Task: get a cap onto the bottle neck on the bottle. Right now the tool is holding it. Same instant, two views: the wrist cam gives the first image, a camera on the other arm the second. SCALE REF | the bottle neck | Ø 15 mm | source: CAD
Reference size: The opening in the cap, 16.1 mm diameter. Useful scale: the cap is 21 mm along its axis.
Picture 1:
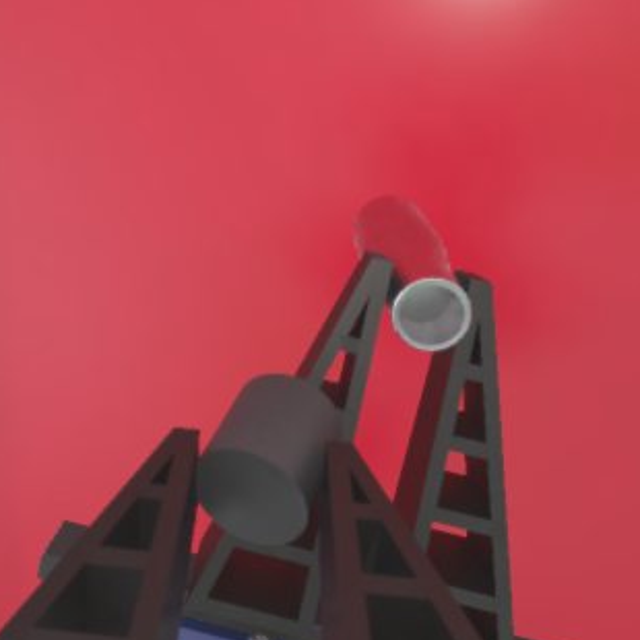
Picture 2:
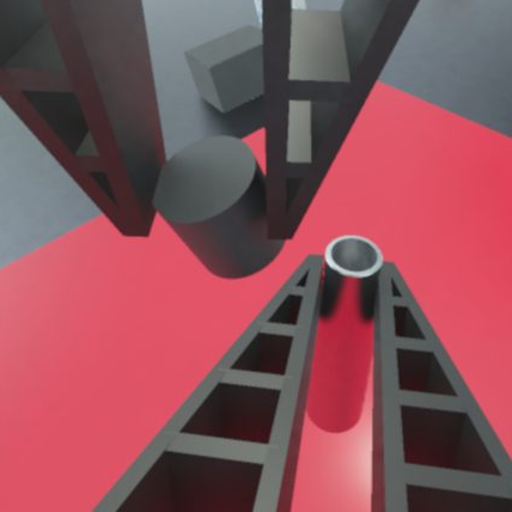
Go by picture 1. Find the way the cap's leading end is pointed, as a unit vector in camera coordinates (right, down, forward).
[0.42, -0.46, 0.79]

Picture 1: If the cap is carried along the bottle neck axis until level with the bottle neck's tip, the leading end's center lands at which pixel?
(288, 374)

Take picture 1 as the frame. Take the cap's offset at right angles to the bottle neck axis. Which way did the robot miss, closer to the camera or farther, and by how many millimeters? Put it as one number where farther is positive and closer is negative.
+6.4 mm

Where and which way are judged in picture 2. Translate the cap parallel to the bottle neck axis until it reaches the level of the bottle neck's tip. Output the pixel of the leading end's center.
(246, 297)

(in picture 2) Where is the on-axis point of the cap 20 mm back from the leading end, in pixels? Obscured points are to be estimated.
(204, 178)

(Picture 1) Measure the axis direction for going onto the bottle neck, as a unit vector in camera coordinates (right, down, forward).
[0.12, -0.26, 0.96]

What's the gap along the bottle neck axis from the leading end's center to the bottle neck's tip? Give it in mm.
18.9 mm

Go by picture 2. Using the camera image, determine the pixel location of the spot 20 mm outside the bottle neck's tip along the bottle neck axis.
(362, 193)

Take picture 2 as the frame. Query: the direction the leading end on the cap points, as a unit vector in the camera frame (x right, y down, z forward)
[0.24, 0.65, 0.72]

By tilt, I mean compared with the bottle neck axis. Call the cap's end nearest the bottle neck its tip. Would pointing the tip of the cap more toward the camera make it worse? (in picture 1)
Yes

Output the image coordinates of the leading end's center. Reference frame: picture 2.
(243, 236)

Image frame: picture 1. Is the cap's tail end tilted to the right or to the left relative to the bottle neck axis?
Left

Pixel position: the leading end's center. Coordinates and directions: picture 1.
(288, 417)

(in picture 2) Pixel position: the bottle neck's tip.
(354, 254)

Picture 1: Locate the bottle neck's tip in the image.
(432, 315)

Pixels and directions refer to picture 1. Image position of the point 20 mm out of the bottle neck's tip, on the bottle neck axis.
(452, 355)

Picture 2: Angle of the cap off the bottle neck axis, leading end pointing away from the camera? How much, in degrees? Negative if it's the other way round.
+16

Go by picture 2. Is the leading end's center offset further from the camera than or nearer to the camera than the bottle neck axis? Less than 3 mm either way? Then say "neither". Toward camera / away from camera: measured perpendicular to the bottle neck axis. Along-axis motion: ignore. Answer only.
Nearer

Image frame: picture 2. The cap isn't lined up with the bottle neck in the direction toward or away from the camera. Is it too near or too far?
Too near
